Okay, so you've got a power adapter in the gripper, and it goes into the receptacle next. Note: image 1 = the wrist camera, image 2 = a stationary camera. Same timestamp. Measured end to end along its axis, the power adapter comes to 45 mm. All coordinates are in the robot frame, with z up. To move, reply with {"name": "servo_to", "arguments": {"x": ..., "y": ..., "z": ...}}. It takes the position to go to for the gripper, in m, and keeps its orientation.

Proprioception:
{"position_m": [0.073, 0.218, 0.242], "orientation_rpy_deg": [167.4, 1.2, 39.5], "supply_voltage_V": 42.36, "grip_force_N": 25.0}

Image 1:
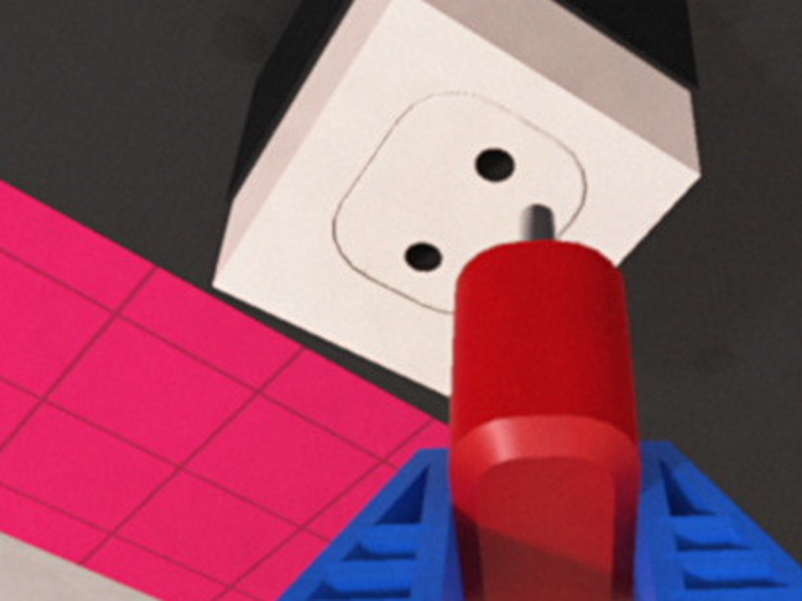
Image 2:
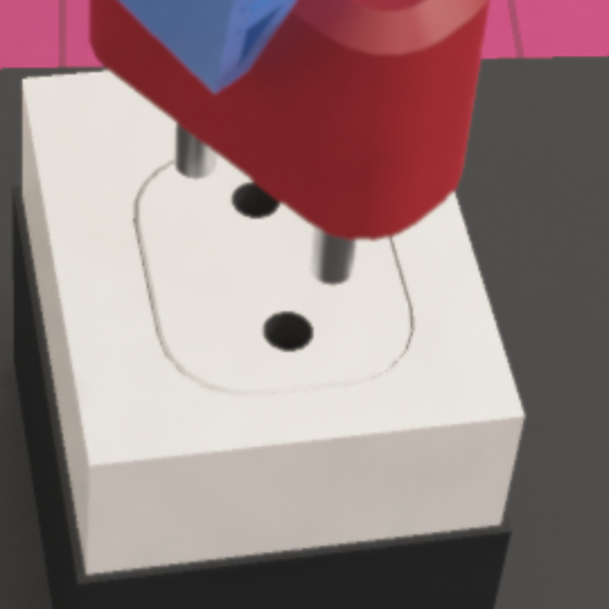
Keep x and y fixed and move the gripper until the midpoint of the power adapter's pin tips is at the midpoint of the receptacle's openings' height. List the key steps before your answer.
Now at [0.073, 0.218, 0.242]
Move by [0.000, 0.000, -0.023]
x: 0.073 + 0.000 = 0.073
y: 0.218 + 0.000 = 0.218
z: 0.242 - 0.023 = 0.219
Answer: {"name": "servo_to", "arguments": {"x": 0.073, "y": 0.218, "z": 0.219}}
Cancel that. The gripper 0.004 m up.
{"name": "servo_to", "arguments": {"x": 0.073, "y": 0.218, "z": 0.246}}
